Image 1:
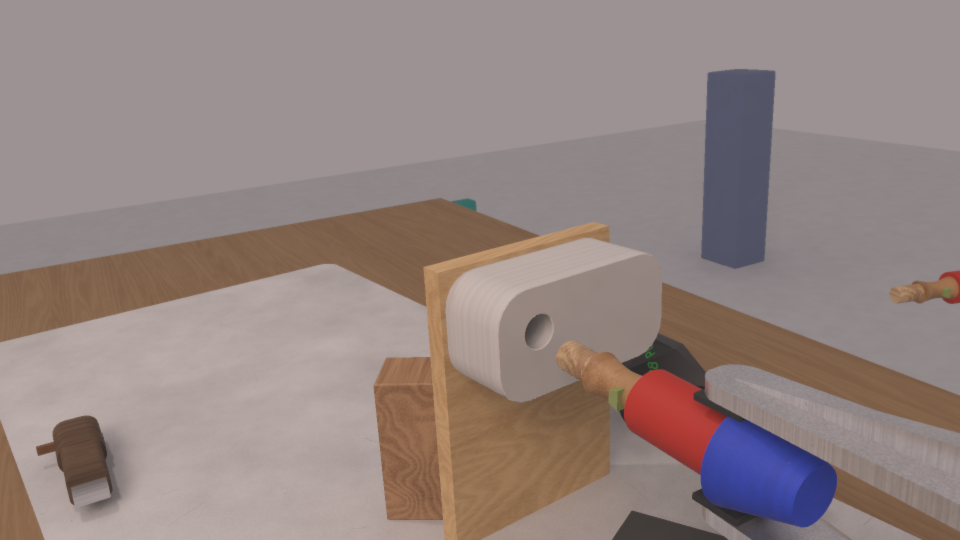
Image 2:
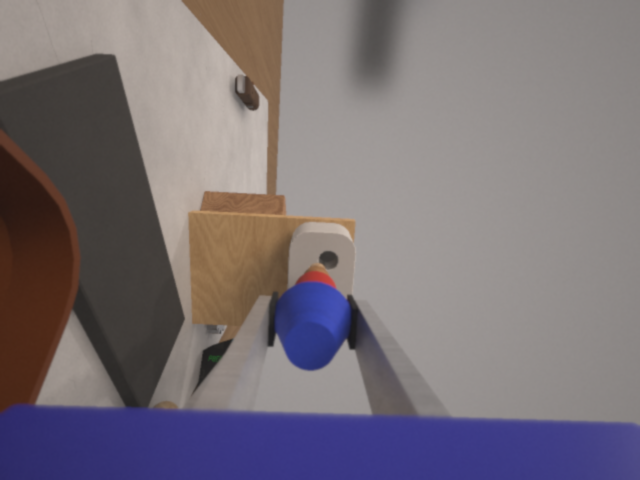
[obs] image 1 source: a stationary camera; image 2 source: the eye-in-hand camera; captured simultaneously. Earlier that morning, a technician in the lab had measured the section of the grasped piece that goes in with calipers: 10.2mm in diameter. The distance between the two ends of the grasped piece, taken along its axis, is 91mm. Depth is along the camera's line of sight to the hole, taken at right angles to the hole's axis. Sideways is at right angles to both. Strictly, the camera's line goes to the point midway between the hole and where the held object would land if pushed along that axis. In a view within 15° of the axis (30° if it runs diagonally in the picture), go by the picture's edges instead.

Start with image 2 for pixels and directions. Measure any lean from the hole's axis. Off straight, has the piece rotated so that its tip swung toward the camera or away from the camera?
Away from the camera
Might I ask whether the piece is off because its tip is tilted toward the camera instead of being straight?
No
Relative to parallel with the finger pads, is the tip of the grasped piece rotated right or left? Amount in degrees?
3° right
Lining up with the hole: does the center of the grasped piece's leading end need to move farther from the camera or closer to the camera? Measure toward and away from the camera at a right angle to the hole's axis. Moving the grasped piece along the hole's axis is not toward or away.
closer
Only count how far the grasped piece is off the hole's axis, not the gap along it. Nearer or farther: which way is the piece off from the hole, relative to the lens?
Farther
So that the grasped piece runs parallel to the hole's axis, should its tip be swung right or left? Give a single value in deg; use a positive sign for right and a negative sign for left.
-1
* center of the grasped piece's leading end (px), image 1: (568, 354)
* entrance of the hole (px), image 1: (539, 331)
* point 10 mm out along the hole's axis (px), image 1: (560, 340)
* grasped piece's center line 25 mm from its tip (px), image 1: (620, 385)
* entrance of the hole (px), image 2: (328, 260)
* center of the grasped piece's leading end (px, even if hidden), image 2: (316, 271)
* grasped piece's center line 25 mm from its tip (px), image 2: (315, 284)
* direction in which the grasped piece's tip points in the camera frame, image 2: [0.03, -0.16, 0.99]
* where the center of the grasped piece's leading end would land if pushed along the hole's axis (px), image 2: (316, 266)
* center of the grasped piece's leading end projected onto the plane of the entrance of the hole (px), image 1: (549, 346)
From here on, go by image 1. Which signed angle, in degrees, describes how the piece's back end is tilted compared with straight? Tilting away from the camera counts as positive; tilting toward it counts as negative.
-3°
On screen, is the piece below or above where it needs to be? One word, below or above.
below
